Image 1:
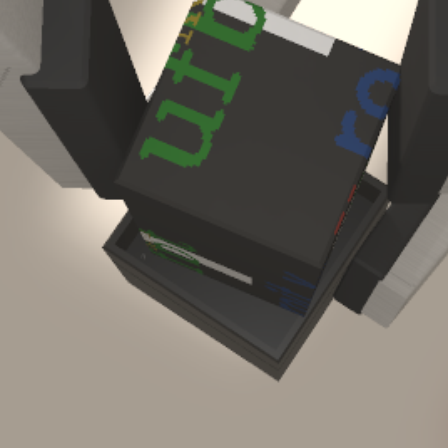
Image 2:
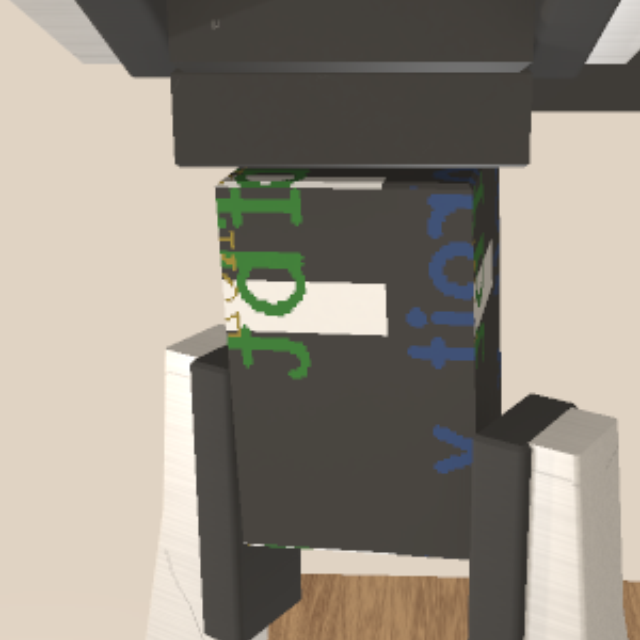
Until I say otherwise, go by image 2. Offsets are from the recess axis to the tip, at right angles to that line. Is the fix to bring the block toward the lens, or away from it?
Away from the lens, 1 mm.
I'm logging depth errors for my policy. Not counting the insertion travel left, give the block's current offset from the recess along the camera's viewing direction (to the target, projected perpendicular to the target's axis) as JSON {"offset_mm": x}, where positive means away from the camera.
{"offset_mm": -1}
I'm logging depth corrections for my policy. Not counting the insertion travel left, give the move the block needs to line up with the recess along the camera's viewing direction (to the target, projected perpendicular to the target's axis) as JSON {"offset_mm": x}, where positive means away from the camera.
{"offset_mm": 1}
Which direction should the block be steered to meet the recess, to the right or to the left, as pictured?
It should be steered to the left.
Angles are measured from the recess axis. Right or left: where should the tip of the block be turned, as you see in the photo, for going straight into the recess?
right
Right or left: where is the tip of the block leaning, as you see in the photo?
left
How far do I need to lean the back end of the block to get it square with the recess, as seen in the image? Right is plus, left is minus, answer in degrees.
-2°
